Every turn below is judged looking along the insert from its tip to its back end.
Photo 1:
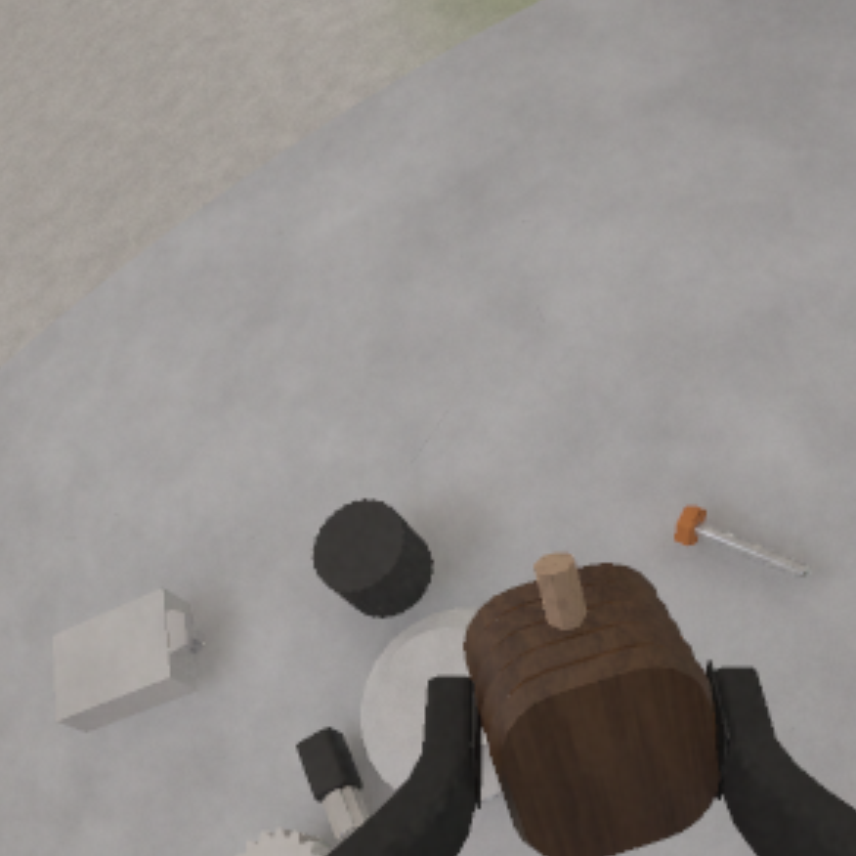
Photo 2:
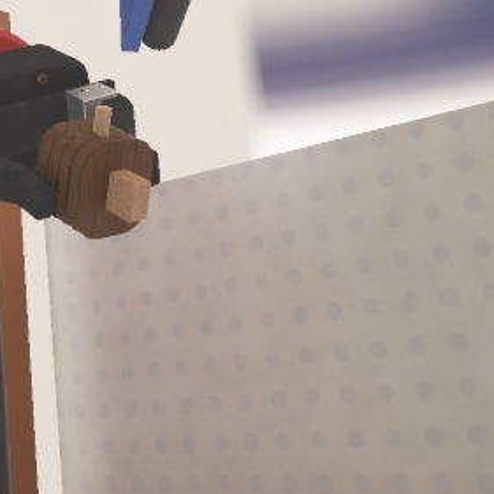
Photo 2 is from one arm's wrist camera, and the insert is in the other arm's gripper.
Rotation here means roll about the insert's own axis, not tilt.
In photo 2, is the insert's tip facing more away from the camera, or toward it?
toward

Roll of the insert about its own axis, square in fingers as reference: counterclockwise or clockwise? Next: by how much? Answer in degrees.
clockwise, 11 degrees
